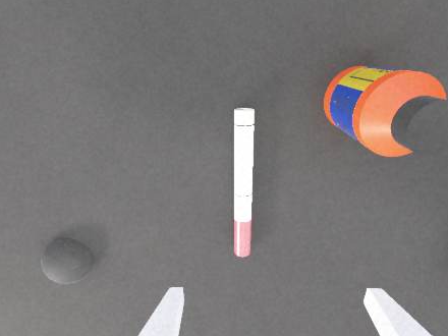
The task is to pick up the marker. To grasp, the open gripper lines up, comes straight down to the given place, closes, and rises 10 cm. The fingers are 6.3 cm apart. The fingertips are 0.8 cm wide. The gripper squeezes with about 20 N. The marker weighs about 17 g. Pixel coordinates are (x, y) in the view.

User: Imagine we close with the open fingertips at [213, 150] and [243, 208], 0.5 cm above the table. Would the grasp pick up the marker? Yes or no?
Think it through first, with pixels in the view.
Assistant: Way in: a finger hits the marker at [243, 214].
Answer: No
